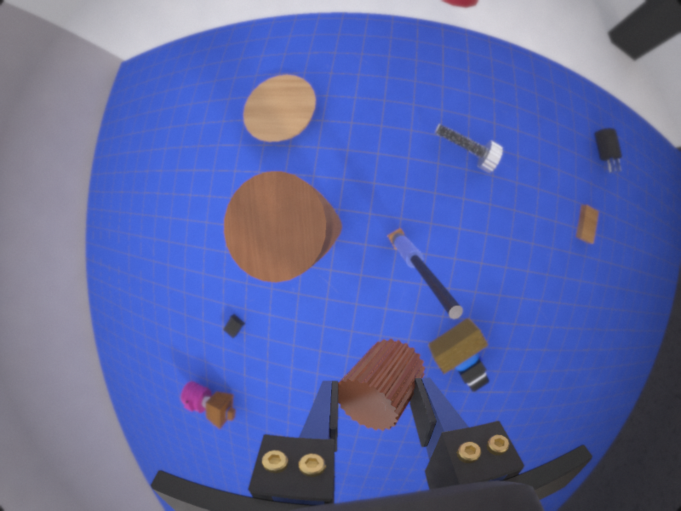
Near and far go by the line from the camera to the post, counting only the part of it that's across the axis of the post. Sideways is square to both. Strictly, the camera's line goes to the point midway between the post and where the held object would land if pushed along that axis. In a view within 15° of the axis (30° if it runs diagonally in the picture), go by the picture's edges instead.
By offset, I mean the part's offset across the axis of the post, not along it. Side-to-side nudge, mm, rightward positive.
30.1 mm
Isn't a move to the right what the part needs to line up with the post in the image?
Yes
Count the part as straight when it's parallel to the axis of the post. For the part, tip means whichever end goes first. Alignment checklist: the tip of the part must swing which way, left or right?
left
